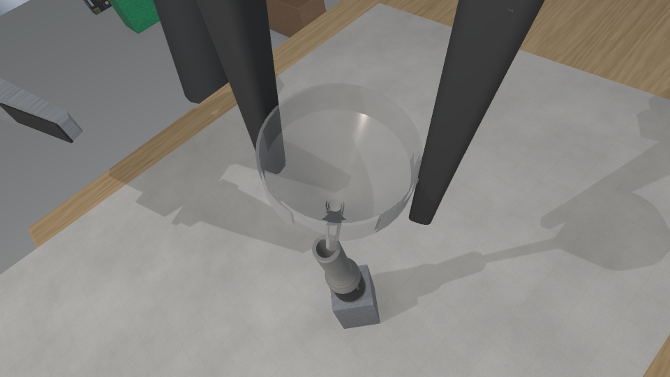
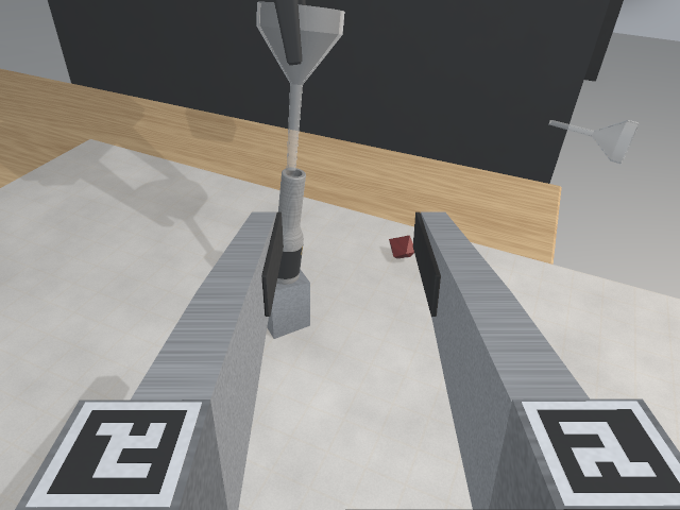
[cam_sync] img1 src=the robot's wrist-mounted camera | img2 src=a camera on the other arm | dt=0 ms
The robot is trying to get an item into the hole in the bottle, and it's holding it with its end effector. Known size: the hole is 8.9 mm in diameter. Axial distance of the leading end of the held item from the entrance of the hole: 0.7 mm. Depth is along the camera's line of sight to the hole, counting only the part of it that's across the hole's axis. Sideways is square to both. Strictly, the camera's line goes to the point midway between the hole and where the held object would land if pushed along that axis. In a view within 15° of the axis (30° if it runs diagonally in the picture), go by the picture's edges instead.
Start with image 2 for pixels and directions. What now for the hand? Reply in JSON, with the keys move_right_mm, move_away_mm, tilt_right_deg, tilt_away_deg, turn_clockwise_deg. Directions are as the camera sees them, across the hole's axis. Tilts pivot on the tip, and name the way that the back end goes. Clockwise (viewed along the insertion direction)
{"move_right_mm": 1.6, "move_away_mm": -2.1, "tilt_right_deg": 2, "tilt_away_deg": -13, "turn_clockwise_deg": 0}
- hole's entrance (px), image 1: [326, 247]
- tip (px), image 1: [331, 245]
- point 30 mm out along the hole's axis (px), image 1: [308, 219]
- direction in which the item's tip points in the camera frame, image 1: [-0.03, 0.44, 0.90]
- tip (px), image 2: [291, 169]
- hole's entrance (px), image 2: [293, 172]
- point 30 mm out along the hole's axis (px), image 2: [299, 117]
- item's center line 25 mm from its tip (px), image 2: [294, 120]
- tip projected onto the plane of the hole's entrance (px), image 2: [291, 170]
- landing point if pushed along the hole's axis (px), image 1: [331, 246]
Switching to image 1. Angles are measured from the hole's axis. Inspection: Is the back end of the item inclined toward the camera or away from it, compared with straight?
The back end is inclined 9° toward the camera.
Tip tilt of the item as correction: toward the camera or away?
As correction, the tip should be tilted 9° toward the camera.
